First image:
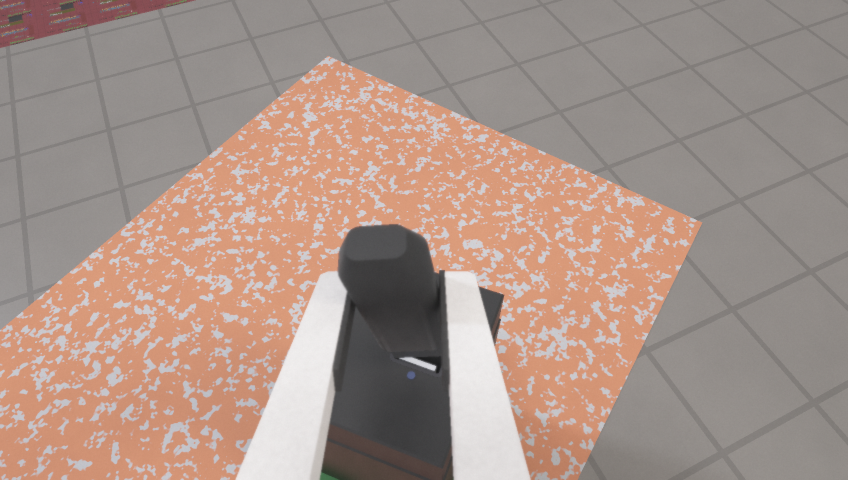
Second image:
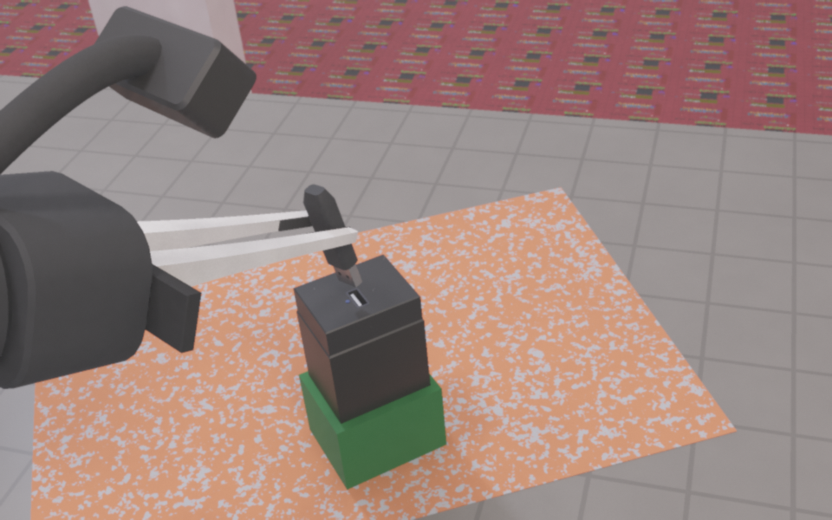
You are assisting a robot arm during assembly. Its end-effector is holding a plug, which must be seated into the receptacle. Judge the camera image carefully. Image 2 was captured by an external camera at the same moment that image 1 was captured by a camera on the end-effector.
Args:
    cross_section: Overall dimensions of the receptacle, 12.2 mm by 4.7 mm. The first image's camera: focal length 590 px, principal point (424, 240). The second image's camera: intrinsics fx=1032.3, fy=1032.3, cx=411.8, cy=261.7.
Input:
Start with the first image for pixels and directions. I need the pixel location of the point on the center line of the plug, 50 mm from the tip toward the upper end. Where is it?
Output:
(379, 251)
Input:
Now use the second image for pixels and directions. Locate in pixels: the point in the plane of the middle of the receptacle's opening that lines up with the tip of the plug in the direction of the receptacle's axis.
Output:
(353, 301)
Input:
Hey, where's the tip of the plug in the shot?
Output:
(350, 281)
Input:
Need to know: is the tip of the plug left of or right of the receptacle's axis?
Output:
left
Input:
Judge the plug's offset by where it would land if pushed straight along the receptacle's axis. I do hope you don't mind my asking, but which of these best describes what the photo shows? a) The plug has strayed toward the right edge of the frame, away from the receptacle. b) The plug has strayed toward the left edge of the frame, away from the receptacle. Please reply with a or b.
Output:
b
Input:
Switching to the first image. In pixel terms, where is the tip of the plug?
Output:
(419, 347)
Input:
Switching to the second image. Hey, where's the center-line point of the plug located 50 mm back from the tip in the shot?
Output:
(316, 195)
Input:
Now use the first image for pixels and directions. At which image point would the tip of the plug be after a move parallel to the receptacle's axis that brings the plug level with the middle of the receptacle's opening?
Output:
(419, 369)
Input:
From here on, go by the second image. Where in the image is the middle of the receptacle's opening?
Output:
(357, 298)
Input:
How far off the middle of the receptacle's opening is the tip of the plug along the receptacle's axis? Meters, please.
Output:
0.0122 m
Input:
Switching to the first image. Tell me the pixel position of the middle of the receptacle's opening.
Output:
(418, 357)
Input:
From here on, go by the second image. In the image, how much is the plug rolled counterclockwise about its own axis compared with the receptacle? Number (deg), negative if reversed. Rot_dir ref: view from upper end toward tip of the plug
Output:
21
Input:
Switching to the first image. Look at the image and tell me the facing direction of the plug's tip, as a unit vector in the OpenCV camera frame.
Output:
[0.12, 0.47, 0.88]
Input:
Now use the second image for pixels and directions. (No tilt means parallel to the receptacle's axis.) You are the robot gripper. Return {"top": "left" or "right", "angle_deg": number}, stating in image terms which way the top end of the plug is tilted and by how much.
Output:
{"top": "left", "angle_deg": 10}
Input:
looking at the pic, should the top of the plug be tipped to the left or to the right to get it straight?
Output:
right
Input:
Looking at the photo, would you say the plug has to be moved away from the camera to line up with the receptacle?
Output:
Yes
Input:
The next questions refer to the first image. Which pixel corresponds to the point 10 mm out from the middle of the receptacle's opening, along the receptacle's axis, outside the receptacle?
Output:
(418, 340)
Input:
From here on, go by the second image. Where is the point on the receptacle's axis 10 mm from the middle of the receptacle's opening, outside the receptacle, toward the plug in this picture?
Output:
(355, 281)
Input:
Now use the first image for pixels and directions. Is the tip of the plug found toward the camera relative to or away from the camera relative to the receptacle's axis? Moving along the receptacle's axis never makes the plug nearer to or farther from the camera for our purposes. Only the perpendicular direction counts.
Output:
toward
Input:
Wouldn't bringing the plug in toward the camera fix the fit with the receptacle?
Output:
No
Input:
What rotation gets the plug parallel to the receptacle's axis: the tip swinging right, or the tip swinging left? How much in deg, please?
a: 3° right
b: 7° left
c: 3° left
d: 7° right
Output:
b
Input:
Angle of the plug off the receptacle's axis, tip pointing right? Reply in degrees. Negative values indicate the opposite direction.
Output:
7
